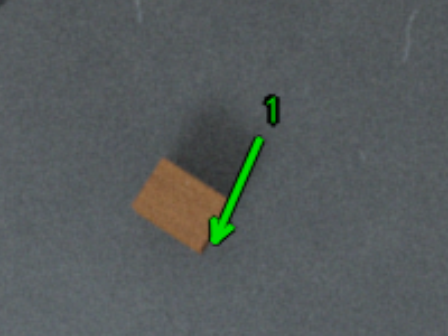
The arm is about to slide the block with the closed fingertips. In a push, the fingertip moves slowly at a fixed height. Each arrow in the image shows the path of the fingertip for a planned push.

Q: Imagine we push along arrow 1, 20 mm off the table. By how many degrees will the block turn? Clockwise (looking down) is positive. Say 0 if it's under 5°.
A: 56
